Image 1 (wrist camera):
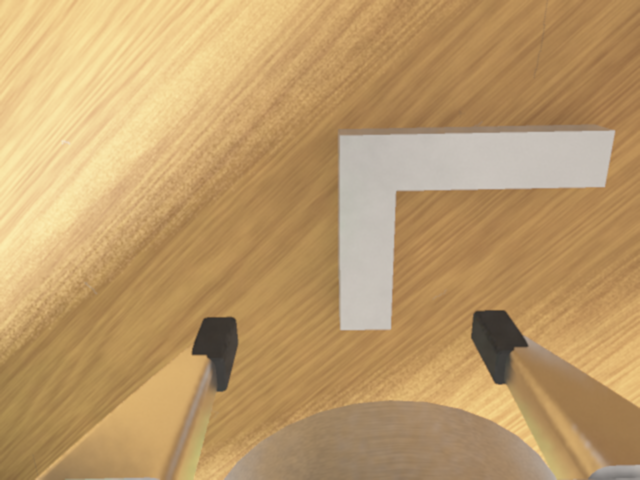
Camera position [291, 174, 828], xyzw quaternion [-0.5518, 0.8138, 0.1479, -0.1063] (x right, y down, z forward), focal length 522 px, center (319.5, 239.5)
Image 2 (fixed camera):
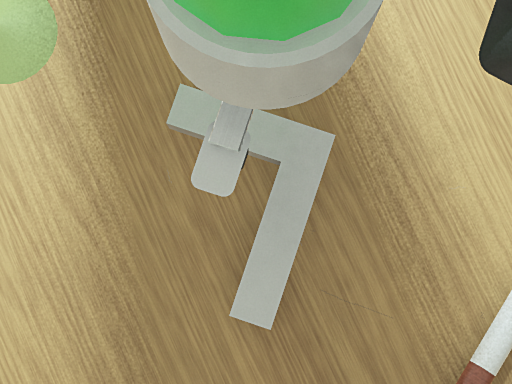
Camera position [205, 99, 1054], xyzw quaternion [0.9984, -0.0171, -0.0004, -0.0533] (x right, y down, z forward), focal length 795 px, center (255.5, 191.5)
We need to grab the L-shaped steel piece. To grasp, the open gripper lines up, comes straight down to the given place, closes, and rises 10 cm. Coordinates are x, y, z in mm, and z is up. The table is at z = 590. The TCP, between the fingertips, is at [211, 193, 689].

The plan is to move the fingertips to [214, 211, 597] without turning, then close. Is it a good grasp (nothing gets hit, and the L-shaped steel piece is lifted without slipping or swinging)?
No
